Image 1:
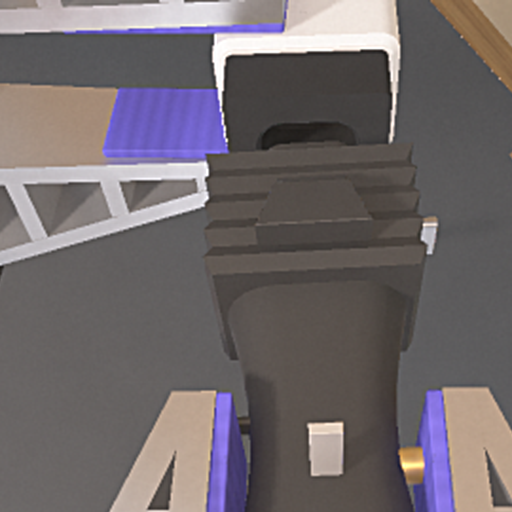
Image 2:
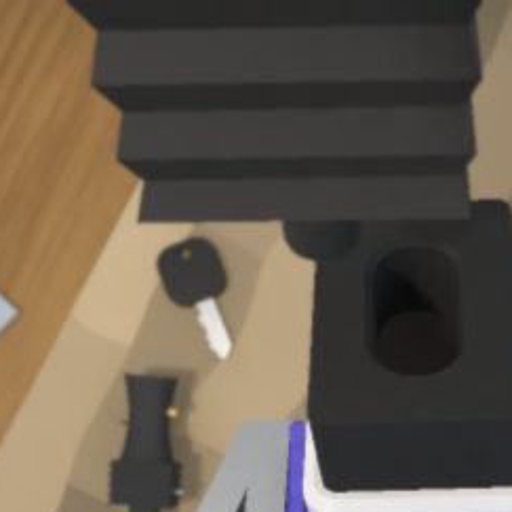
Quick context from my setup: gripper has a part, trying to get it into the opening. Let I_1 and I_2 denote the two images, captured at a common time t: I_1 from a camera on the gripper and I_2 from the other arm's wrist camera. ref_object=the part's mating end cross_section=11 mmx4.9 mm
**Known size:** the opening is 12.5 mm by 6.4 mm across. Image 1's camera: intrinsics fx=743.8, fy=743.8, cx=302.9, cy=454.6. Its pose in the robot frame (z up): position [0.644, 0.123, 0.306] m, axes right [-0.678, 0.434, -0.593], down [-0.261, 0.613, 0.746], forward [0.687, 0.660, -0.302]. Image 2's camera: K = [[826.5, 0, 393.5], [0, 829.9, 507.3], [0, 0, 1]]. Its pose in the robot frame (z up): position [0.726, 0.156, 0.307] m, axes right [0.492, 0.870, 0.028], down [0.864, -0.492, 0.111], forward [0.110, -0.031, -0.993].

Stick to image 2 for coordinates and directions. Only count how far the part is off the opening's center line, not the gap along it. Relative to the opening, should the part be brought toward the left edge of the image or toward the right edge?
It should be brought toward the right edge.
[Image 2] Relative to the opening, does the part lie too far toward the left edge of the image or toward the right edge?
It lies too far toward the left edge.
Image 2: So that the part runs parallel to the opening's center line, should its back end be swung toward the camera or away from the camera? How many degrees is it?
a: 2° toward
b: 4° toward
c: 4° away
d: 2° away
a
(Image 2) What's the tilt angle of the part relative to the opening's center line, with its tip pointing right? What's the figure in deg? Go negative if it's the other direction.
-2
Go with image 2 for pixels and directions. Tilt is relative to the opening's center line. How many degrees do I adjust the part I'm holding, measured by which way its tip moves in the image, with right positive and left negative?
2°
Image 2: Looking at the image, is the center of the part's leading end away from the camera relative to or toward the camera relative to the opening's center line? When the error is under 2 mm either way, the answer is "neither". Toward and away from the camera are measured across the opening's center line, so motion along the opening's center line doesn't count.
neither
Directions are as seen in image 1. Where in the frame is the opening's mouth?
(308, 146)
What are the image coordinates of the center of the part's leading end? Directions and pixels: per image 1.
(308, 158)
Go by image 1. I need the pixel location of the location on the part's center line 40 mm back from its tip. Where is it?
(325, 463)
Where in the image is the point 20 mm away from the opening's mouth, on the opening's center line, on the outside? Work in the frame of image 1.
(309, 264)
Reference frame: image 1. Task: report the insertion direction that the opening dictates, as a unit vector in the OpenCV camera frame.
[0.00, -0.89, 0.47]
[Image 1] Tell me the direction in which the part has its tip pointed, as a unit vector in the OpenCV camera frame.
[-0.04, -0.90, 0.44]
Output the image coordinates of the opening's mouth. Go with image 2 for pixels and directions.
(416, 302)
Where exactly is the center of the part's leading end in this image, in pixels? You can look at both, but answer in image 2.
(325, 204)
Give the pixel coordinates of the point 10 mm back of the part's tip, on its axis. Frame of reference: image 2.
(309, 43)
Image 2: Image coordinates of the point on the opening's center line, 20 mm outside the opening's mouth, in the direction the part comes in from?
(408, 17)
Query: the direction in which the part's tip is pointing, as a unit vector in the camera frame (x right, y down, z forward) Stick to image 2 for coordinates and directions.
[0.01, 0.53, 0.85]
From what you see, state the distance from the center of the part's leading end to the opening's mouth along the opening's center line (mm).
8.7 mm
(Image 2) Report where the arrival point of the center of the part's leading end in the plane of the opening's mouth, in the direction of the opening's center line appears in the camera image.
(339, 303)
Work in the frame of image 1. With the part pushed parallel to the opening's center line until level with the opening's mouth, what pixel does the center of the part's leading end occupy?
(308, 109)
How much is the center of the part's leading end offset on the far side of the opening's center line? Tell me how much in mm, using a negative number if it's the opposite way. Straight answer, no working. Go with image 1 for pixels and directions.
-5.5
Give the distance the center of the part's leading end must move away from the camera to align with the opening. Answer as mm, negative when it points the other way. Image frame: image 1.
5.5
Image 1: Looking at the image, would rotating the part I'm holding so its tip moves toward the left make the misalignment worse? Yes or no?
Yes
